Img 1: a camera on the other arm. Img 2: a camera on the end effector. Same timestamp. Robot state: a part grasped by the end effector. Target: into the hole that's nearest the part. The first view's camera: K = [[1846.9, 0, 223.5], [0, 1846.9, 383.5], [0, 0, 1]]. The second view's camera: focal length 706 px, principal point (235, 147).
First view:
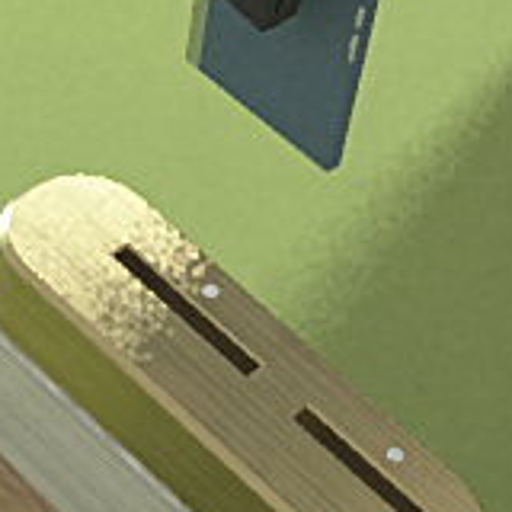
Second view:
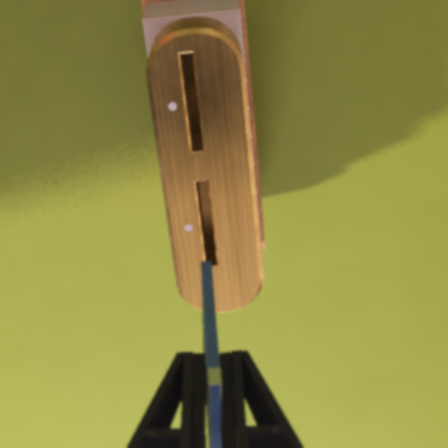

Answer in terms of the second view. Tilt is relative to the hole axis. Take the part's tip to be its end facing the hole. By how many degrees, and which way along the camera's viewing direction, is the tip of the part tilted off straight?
7° toward the camera

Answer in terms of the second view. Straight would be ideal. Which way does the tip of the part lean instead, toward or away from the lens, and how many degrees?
Toward the lens, 7°

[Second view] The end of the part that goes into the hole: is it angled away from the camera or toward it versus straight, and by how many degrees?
Toward the camera, 7°

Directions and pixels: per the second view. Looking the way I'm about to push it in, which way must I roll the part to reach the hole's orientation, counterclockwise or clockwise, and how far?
Counterclockwise, 5°.

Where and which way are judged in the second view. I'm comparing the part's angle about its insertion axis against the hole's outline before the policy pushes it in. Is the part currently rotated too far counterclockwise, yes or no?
No.

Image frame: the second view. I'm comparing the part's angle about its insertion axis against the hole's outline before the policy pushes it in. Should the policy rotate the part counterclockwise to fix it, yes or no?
Yes.

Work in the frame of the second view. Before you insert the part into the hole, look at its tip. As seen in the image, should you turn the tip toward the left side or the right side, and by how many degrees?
The right side, 2 degrees

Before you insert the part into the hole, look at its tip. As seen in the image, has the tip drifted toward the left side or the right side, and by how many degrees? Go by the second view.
The left side, 2 degrees
